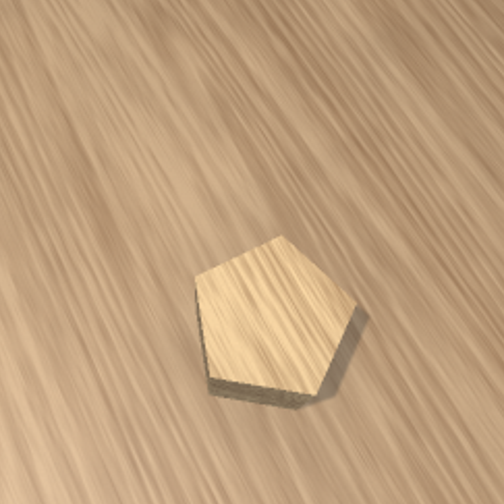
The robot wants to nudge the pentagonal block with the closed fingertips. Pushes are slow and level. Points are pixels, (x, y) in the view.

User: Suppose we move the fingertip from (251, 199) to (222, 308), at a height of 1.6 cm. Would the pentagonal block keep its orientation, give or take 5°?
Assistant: No.
